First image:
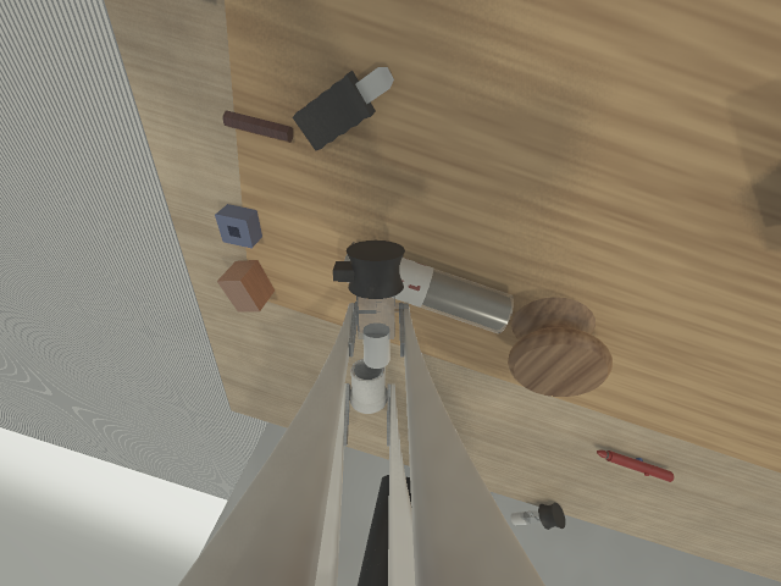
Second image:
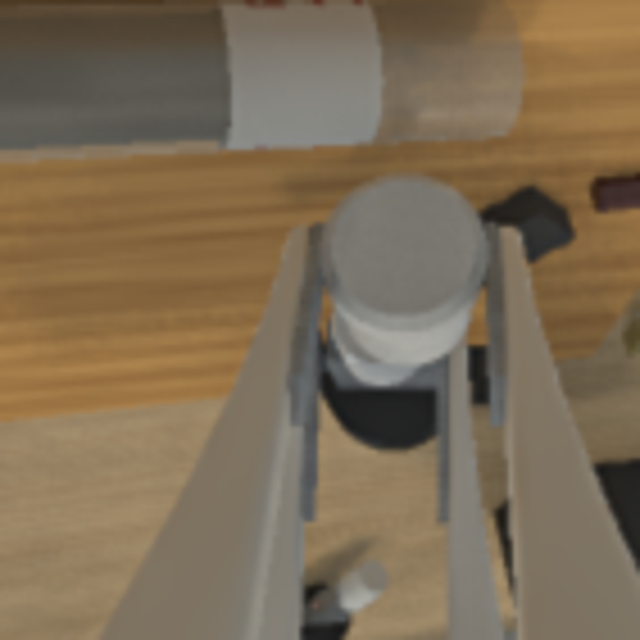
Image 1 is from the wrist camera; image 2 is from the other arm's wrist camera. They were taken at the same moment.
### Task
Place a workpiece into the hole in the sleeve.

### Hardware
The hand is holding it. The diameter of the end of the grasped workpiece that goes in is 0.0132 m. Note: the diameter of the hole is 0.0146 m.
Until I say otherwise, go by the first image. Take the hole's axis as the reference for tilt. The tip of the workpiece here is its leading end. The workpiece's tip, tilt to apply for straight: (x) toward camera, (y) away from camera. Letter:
y
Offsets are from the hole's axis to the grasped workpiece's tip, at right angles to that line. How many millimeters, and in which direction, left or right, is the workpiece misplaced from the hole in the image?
4.6 mm, right
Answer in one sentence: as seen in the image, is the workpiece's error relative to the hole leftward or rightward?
Its error is rightward.
